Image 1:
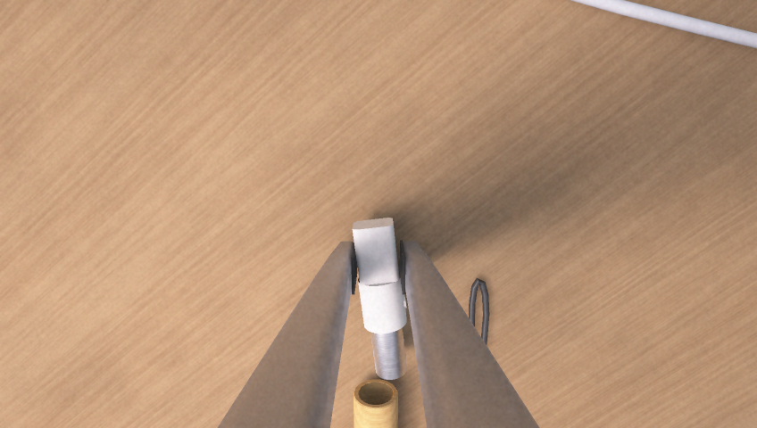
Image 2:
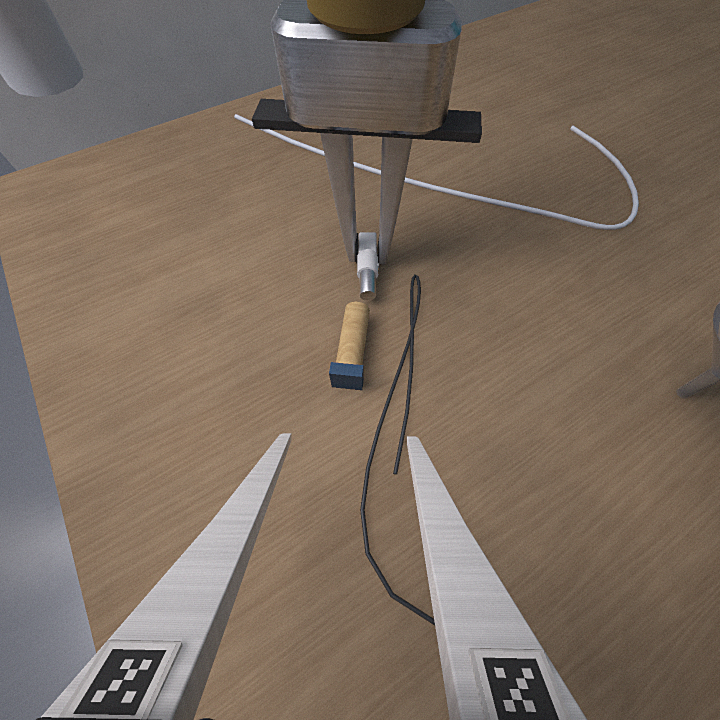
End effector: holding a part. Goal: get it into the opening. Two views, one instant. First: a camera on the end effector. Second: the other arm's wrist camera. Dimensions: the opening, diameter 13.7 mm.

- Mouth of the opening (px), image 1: (375, 392)
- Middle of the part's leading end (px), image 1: (391, 370)
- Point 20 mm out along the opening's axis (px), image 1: (375, 347)
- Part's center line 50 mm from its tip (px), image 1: (376, 247)
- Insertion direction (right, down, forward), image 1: [0.00, 0.97, 0.24]
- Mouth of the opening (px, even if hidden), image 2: (357, 308)
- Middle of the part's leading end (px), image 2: (367, 295)
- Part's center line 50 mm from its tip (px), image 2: (367, 246)
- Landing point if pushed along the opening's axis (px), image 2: (366, 308)
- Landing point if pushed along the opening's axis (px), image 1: (391, 395)

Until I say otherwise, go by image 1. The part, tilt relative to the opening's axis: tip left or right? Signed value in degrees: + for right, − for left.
+7

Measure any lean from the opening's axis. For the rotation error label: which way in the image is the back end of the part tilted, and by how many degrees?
Left, 7°

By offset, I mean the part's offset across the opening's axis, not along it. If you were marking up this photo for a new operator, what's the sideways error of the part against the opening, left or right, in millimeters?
Right, 6 mm

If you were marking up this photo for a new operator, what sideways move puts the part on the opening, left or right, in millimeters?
Left, 6 mm

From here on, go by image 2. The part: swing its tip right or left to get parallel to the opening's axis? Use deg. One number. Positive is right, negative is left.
-7

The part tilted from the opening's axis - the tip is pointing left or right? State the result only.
Right

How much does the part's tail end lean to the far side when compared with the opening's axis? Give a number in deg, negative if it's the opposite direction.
+1
